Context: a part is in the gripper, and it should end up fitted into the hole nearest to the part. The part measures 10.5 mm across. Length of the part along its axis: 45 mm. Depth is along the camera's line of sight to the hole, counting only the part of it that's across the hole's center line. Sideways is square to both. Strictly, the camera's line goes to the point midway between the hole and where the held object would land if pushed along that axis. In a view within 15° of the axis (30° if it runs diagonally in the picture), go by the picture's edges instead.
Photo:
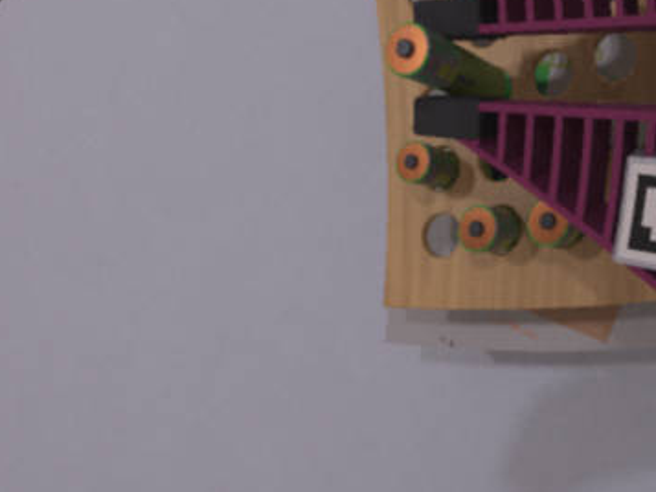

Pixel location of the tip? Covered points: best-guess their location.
[488, 86]

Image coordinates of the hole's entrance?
[492, 89]

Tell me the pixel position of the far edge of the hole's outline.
[475, 80]

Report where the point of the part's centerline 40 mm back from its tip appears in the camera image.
[415, 53]

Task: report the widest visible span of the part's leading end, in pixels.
41 px

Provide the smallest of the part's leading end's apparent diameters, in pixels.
34 px

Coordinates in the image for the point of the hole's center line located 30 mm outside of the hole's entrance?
[443, 62]

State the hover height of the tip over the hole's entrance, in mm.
6.6 mm

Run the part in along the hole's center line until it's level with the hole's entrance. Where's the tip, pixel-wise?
[497, 91]

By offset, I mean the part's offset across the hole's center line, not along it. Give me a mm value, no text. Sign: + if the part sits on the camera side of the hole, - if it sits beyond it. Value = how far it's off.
1.8

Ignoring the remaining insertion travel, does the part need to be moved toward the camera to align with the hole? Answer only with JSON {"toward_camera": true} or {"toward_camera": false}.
{"toward_camera": false}

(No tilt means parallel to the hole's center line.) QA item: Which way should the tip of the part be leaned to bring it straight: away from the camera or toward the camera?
The tip should be leaned 2° toward the camera.

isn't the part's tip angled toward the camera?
no

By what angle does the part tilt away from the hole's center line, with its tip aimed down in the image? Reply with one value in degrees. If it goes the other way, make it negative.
-2
